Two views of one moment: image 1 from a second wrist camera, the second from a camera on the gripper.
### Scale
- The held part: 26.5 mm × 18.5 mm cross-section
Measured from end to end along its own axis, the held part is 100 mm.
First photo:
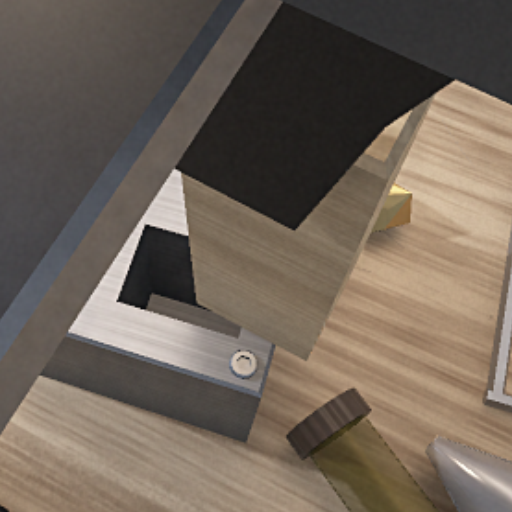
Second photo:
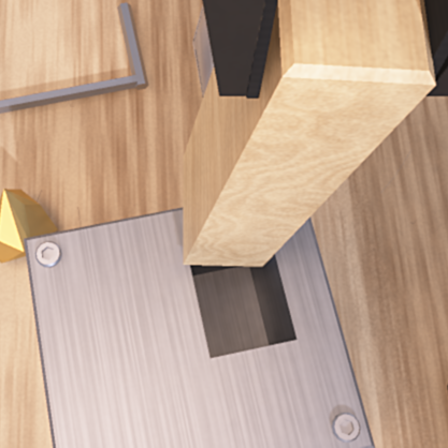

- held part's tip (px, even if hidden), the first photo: (269, 296)
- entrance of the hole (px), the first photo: (190, 279)
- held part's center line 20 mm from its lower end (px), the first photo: (274, 269)
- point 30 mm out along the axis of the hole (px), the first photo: (191, 222)
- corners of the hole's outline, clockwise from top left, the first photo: (145, 223), (262, 257), (238, 338), (116, 301)
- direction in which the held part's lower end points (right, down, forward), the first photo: [0.11, 0.36, 0.93]
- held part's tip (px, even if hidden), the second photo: (221, 212)
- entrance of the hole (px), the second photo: (239, 288)
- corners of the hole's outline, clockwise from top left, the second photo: (184, 239), (266, 222), (297, 339), (210, 358)
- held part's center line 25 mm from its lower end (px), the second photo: (240, 178)
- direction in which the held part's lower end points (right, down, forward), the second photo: [-0.11, 0.37, 0.92]
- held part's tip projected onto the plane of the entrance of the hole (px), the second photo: (220, 215)
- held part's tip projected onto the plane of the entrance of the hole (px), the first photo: (268, 300)
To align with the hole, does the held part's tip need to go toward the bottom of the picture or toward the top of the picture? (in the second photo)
down
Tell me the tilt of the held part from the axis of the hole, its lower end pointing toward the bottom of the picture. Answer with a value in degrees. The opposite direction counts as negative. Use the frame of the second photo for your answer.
0
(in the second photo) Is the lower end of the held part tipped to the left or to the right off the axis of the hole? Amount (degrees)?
left, 6°
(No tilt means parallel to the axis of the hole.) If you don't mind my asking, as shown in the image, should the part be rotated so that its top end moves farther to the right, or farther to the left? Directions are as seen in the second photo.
Its top end should move 6° farther to the left.
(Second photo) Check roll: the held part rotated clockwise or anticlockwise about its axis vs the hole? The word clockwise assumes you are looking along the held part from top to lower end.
clockwise
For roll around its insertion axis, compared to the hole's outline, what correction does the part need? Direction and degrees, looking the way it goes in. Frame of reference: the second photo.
Counterclockwise 12°
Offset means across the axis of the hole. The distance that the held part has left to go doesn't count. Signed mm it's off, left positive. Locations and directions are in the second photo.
4.1 mm
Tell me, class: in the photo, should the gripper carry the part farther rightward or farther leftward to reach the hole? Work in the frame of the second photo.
It should carry it farther rightward.
